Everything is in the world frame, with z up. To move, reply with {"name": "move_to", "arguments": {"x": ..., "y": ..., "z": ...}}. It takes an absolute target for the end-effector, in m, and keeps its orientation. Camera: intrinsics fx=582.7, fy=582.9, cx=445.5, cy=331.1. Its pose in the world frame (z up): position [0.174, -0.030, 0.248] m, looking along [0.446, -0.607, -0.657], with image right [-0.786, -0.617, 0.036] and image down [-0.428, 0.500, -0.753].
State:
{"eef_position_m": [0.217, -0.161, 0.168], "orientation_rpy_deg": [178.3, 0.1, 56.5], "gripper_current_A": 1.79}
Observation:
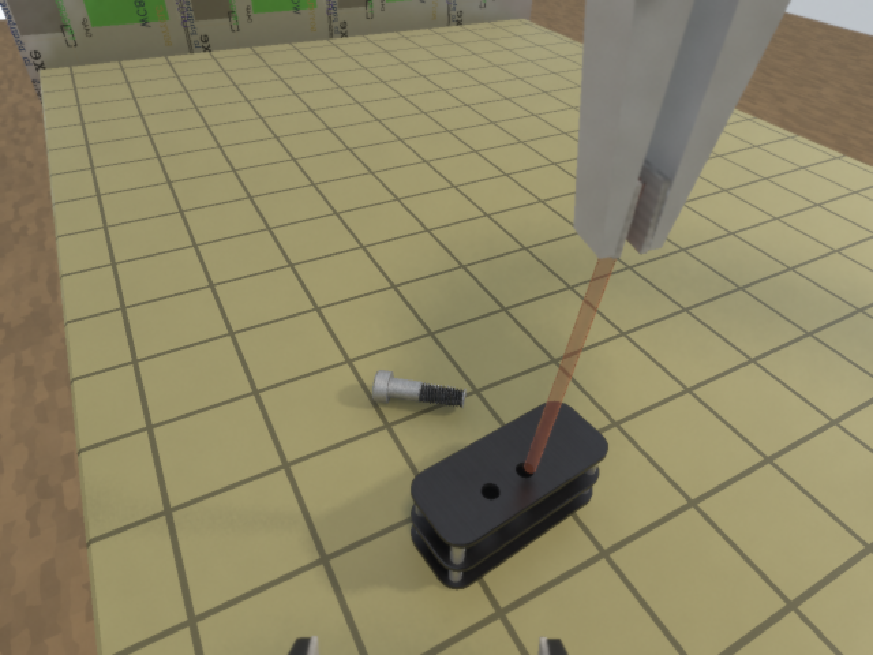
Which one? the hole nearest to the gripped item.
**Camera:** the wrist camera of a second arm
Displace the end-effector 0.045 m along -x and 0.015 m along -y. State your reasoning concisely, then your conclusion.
Now at [0.217, -0.161, 0.168]
Move by [-0.045, -0.015, 0.000]
x: 0.217 - 0.045 = 0.172
y: -0.161 - 0.015 = -0.176
z: 0.168 + 0.000 = 0.168
Answer: {"name": "move_to", "arguments": {"x": 0.172, "y": -0.176, "z": 0.168}}
